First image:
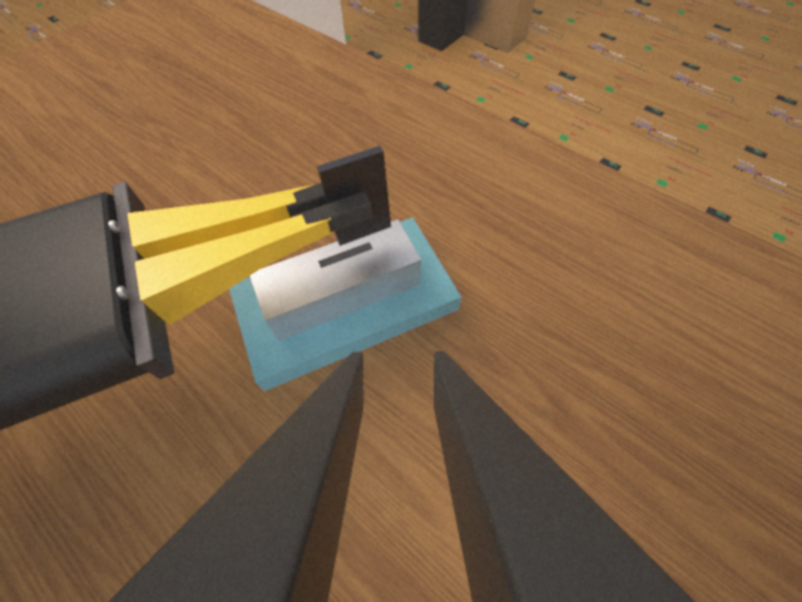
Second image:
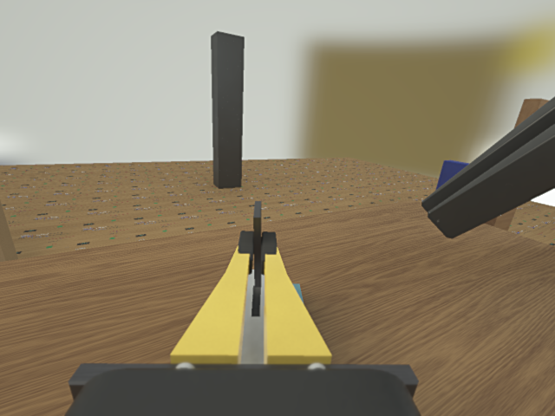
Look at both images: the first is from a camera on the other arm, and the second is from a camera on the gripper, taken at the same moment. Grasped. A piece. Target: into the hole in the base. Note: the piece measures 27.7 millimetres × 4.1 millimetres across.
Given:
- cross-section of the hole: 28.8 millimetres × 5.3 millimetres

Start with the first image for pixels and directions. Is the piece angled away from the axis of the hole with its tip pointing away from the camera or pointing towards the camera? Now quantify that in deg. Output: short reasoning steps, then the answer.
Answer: Tip at (364, 234)
30 mm back along its center line: (355, 187)
If it were straight, that would be at (357, 190)
The difference has a component of 2.4 px away from the camera
At about 1.68 px/mm, that's 2.4 / 1.68 = 1.4 mm
Its back end leans asin(1.4 / 30) = 3° that way, so its tip points towards the camera
Final answer: 3 degrees towards
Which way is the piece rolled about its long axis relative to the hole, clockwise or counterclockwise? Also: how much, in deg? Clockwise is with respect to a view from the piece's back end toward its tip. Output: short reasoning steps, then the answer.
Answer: Across its tip, its midline runs from (338, 243) to (390, 224)
Matched to the hole, that would run from (338, 243) to (390, 224)
So it's rolled about 0°
Final answer: 0 degrees
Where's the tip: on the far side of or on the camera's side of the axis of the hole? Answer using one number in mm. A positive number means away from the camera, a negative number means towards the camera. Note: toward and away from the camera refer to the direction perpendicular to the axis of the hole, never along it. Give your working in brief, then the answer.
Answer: The first image: tip at (364, 234), hole at (345, 254)
The second image: tip at (258, 274), hole at (256, 300)
Let g be the gap along the axis, d the offset away from the first image's camera, and s the offset to the right in the first image
s ≈ 11.4 mm
In the first image it looks 7.9 mm out along the axis: 0.6 g + 0.8 d - 0.03 s = 7.9
In the second image it looks 0.4 mm across the axis (right is positive): -0.98 d + 0.2 s = 0.4
Solving: g = 11.2 mm, d = 1.9 mm
Final answer: 1.9
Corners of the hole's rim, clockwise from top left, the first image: (317, 260), (369, 241), (373, 248), (320, 268)
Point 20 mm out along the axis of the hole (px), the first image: (339, 229)
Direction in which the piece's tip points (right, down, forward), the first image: [0.05, 0.53, 0.84]
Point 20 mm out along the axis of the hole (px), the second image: (257, 272)
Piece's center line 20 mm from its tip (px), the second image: (258, 246)
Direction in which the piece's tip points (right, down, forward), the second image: [-0.02, 0.94, 0.34]
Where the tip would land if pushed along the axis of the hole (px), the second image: (257, 288)
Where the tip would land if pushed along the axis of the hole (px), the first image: (366, 247)
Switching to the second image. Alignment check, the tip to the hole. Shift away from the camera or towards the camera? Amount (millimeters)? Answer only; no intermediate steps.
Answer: 11.5 mm towards
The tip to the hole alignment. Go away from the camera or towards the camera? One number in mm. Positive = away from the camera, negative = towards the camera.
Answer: -11.5
